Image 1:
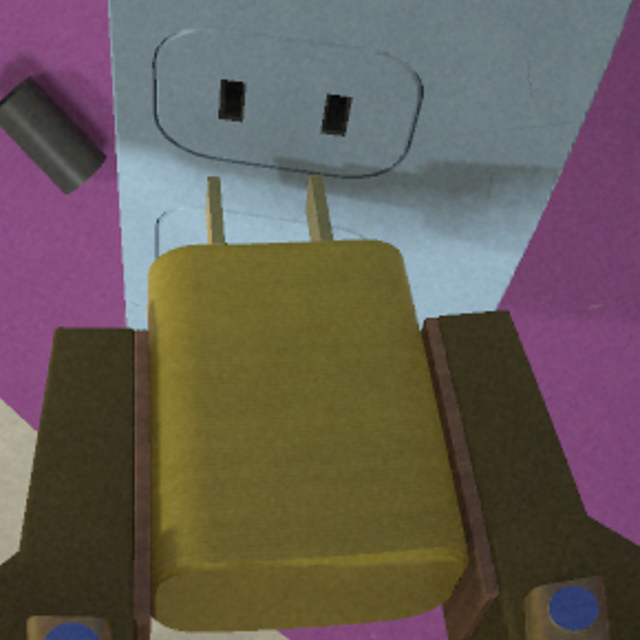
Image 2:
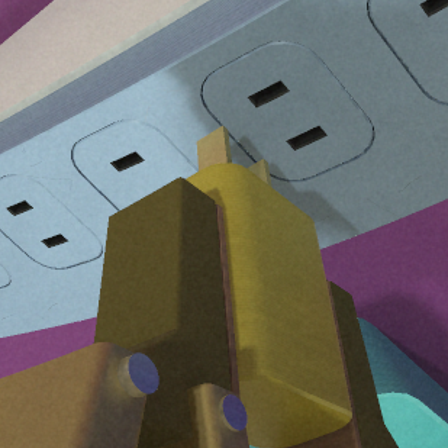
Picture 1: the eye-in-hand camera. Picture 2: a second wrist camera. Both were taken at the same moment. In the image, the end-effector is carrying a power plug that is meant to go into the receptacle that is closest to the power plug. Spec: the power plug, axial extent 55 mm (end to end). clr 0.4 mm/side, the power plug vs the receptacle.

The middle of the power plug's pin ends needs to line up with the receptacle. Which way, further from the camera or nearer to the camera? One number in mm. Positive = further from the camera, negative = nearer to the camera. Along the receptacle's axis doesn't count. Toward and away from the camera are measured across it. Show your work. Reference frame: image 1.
Image 1: leading end at (263, 190), receptacle at (284, 108)
Image 2: leading end at (232, 150), receptacle at (287, 116)
Let g be the gap along the axis, d the offset away from image 1's camera, and s the offset to the right in image 1
s ≈ -0.8 mm
In image 1 it looks 10.7 mm out along the axis: 0.79 g + 0.62 d = 10.7
In image 2 it looks -9.1 mm across the axis (right is positive): -0.74 d + 0.67 s = -9.1
Solving: g = 4.5 mm, d = 11.6 mm
=> -11.6

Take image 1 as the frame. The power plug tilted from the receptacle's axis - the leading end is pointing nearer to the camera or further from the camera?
Further
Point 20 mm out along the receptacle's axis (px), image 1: (259, 248)
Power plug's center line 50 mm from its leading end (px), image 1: (303, 550)
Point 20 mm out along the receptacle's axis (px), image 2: (272, 190)
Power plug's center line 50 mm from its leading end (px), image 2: (260, 386)
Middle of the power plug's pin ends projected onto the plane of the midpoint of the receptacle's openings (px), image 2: (237, 135)
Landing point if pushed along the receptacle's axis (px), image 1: (268, 161)

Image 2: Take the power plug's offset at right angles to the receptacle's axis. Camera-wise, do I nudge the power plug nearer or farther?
nearer

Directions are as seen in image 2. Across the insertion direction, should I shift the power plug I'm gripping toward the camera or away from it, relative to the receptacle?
I should shift it toward the camera.

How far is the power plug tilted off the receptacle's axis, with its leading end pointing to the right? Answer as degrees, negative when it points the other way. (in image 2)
-16
